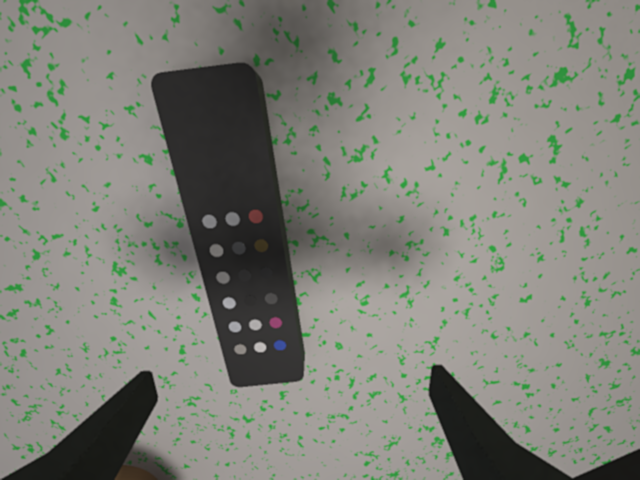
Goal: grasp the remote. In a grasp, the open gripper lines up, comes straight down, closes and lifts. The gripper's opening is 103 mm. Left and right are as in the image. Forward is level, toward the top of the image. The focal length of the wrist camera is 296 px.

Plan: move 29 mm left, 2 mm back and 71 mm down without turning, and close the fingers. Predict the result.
It's held firmly, and lifts cleanly.

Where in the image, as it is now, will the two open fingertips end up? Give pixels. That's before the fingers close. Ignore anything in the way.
(167, 295) and (338, 292)

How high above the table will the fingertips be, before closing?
8 mm

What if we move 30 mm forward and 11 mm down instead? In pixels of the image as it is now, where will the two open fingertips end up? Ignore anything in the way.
(155, 298) and (428, 293)

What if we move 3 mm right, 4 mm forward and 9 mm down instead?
(172, 360) and (431, 354)

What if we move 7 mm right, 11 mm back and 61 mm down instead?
(224, 317) and (401, 313)
